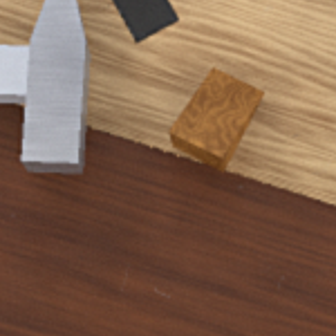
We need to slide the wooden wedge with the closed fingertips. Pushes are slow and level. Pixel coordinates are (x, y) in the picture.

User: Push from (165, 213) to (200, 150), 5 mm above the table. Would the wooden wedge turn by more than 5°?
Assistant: No.

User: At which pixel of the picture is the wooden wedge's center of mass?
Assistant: (212, 125)
